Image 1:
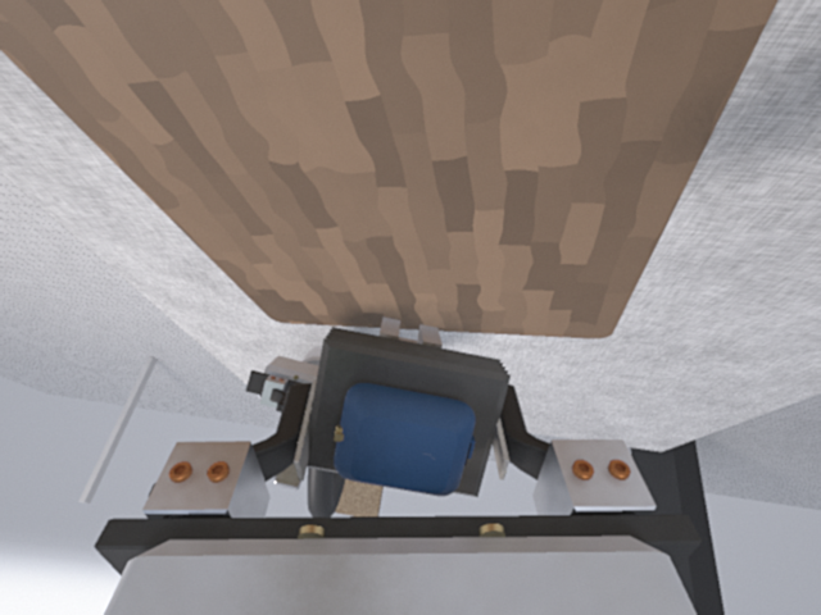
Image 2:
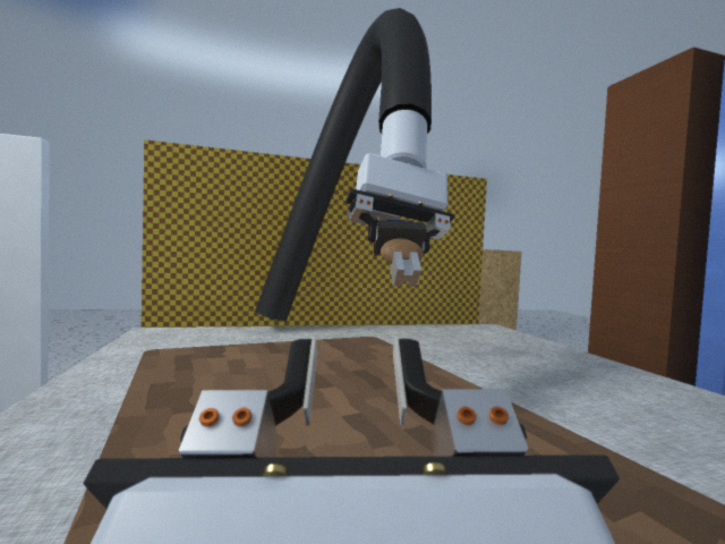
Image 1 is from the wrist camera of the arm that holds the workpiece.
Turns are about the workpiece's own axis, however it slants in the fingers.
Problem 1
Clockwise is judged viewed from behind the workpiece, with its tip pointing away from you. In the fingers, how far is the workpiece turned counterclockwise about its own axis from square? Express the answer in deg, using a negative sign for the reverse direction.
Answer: -11
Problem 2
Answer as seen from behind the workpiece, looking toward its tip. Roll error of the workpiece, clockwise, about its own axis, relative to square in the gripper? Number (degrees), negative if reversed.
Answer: +11
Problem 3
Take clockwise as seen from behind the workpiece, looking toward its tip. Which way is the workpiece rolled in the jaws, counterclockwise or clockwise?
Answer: clockwise
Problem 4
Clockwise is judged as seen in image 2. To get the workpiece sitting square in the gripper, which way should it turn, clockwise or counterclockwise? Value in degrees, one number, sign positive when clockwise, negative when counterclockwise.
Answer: +11
